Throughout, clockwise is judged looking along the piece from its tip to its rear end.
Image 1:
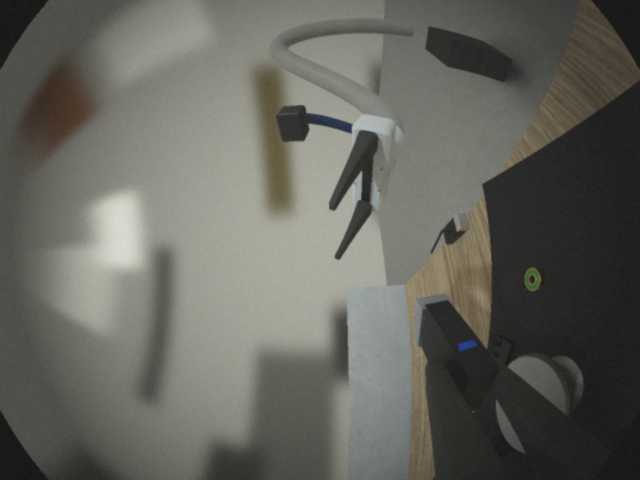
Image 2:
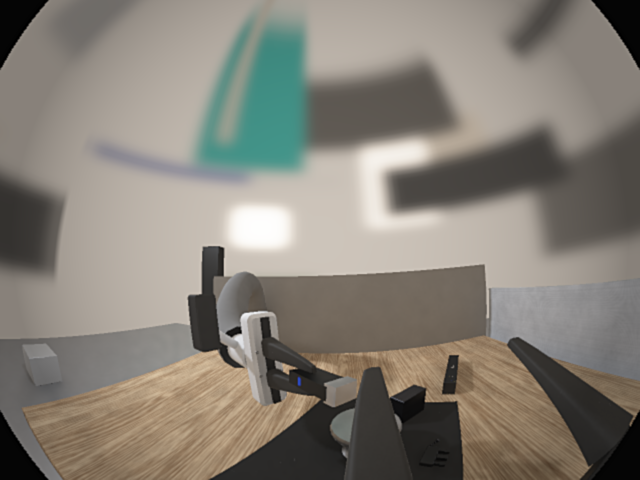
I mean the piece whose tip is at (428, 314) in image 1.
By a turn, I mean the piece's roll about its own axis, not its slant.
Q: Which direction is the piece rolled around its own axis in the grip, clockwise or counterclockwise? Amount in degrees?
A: 8° clockwise

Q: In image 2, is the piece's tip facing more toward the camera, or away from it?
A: toward
